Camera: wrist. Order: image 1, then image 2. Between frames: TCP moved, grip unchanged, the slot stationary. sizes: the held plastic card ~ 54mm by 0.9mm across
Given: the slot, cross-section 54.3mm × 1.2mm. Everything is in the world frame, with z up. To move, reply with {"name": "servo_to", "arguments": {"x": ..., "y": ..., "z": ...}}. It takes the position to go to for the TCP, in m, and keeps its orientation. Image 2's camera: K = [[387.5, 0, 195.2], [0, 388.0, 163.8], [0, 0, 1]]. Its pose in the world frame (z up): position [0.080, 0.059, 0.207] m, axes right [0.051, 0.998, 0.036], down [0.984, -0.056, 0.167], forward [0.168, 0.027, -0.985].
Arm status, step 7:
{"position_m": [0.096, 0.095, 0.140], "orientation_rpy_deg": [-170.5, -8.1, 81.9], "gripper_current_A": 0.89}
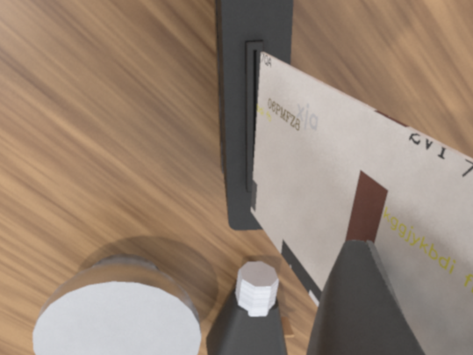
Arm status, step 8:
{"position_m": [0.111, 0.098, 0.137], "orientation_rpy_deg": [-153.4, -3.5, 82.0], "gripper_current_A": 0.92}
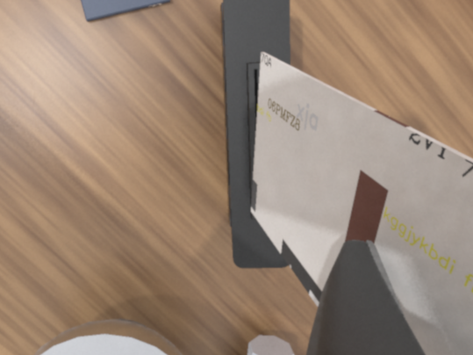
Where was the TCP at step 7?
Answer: [0.096, 0.095, 0.140]
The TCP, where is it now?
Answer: [0.111, 0.098, 0.137]
